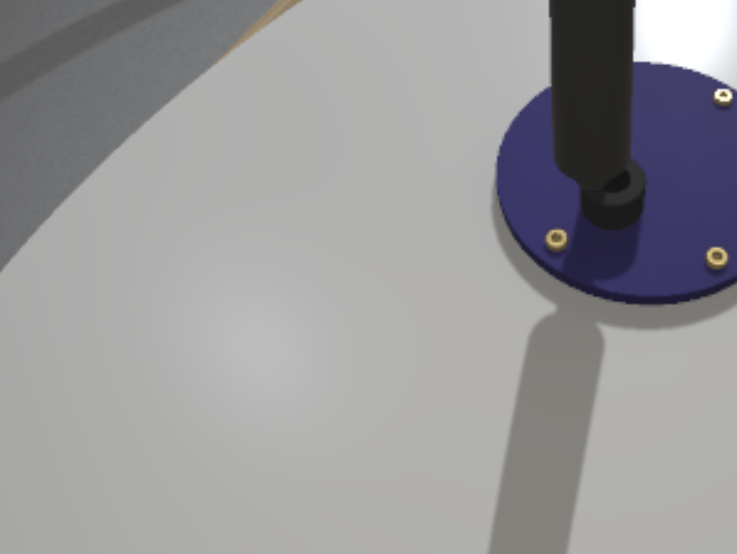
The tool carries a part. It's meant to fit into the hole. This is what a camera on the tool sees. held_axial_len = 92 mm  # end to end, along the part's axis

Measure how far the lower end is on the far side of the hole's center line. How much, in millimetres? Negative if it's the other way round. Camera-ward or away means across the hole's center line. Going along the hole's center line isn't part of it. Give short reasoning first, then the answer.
Lower end at (592, 178), hole at (613, 178)
Gap along the axis ≈ 1.2 mm
Pushed straight in, it lands at (592, 180)
Its miss has a component of 2.2 px nearer to the camera
Scale that way ≈ 2.73 px/mm
Offset = 2.2 / 2.73 = 0.8 mm
=> -0.8
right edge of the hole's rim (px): (631, 178)
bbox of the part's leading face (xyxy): [575, 165, 608, 191]
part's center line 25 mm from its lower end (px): (591, 119)
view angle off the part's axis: 38°
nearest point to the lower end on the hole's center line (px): (613, 176)
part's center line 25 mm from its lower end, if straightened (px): (591, 119)
